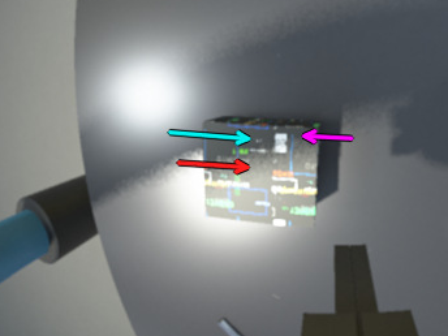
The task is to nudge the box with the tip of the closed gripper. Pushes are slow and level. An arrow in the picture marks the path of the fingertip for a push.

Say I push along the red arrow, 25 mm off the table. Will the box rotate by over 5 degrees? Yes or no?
No

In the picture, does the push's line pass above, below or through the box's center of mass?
Through it

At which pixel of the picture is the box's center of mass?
(264, 167)

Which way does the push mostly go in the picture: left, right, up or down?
right

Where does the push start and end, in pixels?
From (179, 162) to (247, 167)
